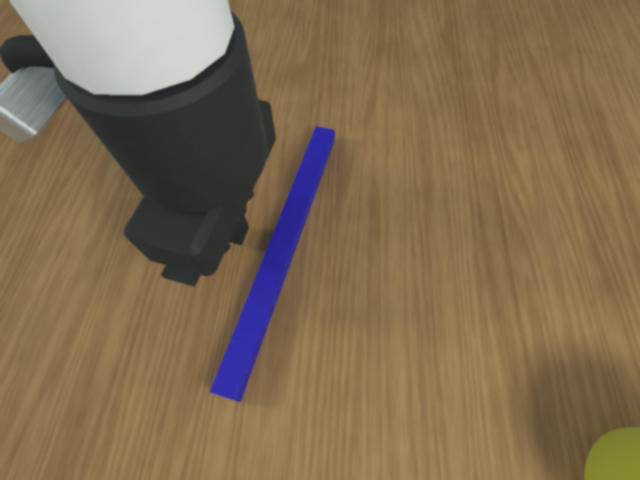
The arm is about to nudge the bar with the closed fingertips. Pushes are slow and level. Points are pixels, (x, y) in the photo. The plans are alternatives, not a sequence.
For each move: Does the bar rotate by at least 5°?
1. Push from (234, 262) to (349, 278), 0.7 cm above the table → Yes
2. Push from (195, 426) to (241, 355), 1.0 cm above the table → No
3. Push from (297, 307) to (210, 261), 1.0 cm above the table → Yes
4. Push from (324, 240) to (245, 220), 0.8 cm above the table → Yes
